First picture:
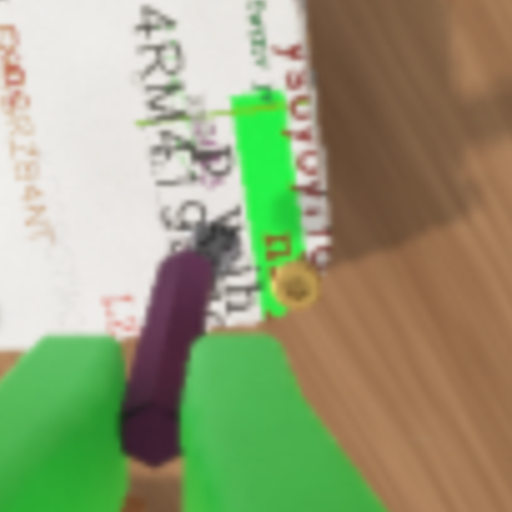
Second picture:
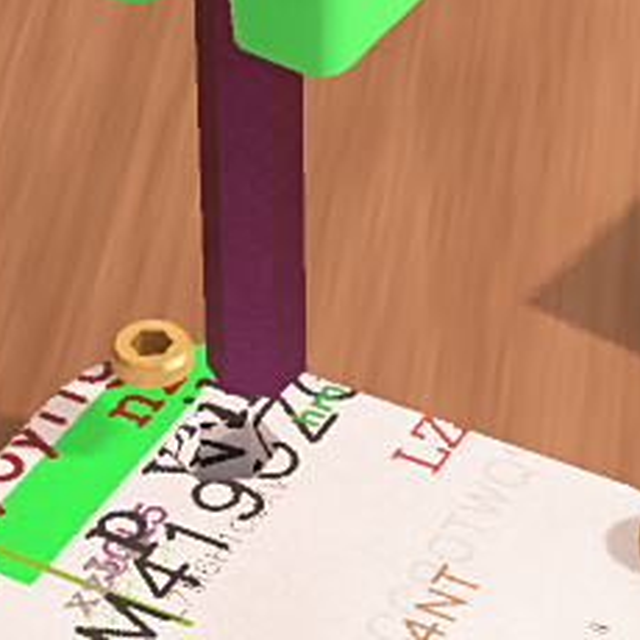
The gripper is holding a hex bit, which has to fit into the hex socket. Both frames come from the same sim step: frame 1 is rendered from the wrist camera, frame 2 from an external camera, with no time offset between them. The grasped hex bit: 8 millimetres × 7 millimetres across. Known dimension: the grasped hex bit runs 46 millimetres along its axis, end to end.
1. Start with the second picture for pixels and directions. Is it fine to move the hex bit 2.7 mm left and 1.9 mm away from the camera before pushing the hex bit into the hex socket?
Not yet. Roll the hex bit 7.5 deg counterclockwise, as seen from its tail end. Then make that move, and slide it straight in.

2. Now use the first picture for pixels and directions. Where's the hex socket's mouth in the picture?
[214, 249]

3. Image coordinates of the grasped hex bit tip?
[185, 274]

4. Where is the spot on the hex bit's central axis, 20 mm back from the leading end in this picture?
[173, 335]

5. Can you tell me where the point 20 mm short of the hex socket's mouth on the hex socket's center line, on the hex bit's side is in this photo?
[205, 305]

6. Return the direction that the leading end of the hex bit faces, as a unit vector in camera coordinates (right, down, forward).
[0.02, -0.34, 0.94]

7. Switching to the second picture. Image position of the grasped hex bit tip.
[256, 372]

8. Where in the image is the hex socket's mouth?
[224, 445]

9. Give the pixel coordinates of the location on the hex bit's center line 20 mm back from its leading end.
[251, 167]

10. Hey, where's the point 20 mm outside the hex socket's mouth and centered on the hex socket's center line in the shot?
[219, 248]

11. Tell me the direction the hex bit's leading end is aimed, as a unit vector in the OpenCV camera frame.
[0.00, 0.86, 0.51]

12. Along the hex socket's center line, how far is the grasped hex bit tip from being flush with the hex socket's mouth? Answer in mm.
9.0 mm

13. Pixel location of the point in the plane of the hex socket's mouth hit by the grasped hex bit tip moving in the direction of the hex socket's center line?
[258, 460]

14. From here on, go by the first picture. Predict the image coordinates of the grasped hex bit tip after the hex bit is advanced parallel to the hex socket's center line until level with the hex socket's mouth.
[191, 250]
